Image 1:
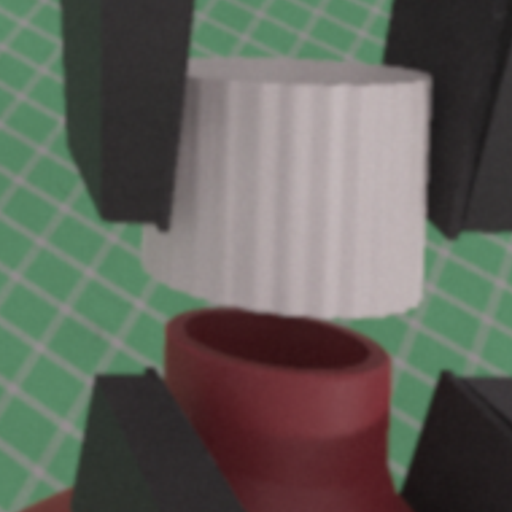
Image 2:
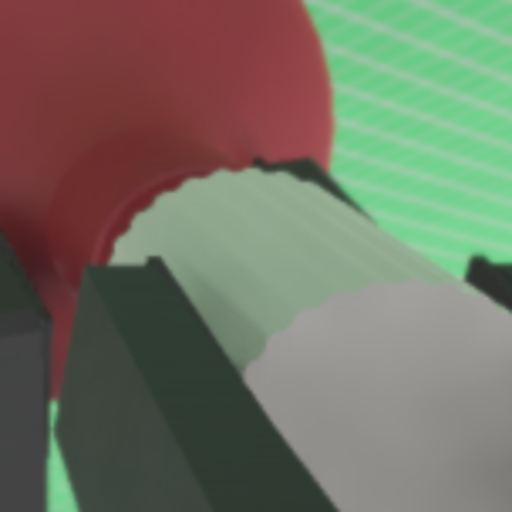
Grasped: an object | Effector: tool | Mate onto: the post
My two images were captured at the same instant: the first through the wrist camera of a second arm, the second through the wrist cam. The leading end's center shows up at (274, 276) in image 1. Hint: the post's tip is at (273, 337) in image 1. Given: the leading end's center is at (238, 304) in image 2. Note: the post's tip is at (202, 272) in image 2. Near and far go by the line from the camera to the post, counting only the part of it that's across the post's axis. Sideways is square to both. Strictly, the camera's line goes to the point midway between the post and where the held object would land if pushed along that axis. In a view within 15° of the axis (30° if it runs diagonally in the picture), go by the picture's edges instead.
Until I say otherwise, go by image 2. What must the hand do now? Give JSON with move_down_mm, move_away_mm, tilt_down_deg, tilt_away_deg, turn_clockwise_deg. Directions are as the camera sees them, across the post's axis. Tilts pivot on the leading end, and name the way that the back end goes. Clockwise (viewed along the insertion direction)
{"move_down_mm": 0.0, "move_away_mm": 0.1, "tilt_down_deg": 0, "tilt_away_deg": 0, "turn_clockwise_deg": 0}
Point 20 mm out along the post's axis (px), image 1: (279, 142)
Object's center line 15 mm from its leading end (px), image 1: (278, 130)
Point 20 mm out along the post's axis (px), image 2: (333, 388)
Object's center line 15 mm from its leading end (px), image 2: (342, 396)
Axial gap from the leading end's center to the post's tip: 6.3 mm
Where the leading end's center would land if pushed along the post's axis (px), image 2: (201, 271)
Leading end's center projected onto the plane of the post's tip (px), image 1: (272, 337)
